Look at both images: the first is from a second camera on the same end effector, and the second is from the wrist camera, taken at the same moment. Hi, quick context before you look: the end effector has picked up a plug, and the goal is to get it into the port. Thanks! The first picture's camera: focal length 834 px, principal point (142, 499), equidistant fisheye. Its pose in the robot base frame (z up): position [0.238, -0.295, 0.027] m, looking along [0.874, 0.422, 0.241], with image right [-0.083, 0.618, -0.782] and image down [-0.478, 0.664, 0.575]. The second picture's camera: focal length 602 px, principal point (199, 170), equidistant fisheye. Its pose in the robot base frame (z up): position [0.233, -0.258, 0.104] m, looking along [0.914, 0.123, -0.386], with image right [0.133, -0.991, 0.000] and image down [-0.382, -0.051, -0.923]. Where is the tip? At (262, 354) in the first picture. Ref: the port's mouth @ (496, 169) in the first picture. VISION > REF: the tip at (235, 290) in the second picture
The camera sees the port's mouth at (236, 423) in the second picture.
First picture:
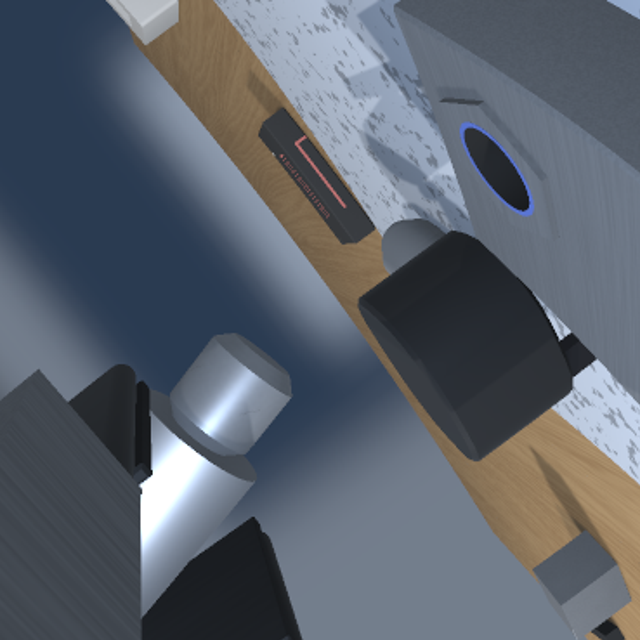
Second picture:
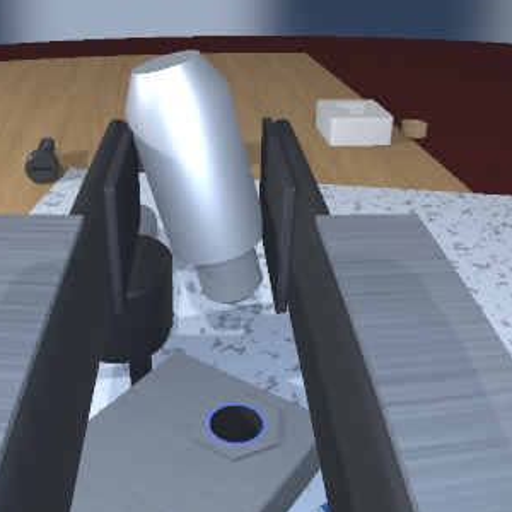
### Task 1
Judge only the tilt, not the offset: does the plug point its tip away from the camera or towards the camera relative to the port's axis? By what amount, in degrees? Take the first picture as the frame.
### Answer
Towards, 4°
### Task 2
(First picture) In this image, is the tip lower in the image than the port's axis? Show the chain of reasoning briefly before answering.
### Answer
Tip at (262, 354), port at (496, 169)
Gap along the axis ≈ 41.5 mm
Pushed straight in, it lands at (500, 179)
Its miss has a component of 10.6 px down in the image
Scale that way ≈ 7.41 px/mm
Offset = 10.6 / 7.41 = 1.4 mm
Final answer: Yes
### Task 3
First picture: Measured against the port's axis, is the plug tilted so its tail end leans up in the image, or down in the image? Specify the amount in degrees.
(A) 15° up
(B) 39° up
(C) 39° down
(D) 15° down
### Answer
D
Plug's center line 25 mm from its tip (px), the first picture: (152, 493)
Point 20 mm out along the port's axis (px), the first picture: (383, 251)
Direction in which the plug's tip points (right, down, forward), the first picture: [0.59, -0.75, -0.31]
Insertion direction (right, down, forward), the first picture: [0.78, -0.58, -0.24]
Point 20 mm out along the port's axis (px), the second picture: (239, 366)
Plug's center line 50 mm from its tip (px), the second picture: (168, 72)
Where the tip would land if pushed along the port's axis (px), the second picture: (229, 421)
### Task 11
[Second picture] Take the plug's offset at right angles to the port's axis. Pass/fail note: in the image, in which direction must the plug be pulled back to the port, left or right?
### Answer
Right
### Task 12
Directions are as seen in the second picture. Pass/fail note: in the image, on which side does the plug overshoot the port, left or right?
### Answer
Left
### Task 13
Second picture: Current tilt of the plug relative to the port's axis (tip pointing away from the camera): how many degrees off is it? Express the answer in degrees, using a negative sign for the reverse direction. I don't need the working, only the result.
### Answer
1
